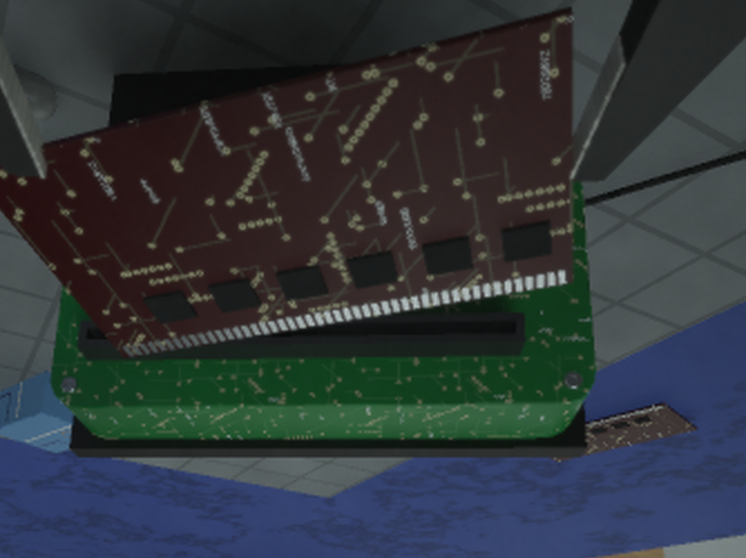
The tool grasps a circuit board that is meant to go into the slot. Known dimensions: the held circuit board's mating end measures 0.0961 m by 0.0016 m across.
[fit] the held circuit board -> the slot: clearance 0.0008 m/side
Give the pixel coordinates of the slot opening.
(295, 330)
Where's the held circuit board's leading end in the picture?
(331, 320)
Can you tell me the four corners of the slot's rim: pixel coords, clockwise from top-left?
(91, 327), (510, 320), (511, 333), (90, 339)
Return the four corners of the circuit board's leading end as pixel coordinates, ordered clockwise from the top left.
(135, 351), (558, 279), (559, 285), (134, 356)
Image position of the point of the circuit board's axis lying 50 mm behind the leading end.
(244, 115)
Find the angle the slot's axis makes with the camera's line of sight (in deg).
29.2°
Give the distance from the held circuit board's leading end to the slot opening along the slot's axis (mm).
12 mm
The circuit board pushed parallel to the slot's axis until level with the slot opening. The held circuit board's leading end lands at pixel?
(334, 348)
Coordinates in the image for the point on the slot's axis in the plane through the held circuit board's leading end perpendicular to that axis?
(289, 301)
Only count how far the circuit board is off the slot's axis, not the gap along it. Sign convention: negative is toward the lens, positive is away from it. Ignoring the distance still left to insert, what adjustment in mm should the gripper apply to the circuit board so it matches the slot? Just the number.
6
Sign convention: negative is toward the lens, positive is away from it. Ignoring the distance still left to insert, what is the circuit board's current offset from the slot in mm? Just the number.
-6
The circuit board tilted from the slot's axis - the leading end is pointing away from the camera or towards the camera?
towards
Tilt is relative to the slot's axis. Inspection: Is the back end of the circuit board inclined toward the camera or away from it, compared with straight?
The back end is inclined 12.0° away from the camera.
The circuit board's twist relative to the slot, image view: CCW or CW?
CCW
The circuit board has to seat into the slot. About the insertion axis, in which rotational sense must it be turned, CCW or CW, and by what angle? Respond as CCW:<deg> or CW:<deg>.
CW:1.8
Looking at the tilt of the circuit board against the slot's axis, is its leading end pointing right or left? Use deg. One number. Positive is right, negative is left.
10.1
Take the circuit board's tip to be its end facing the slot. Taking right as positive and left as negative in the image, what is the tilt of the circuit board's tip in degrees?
10.1°
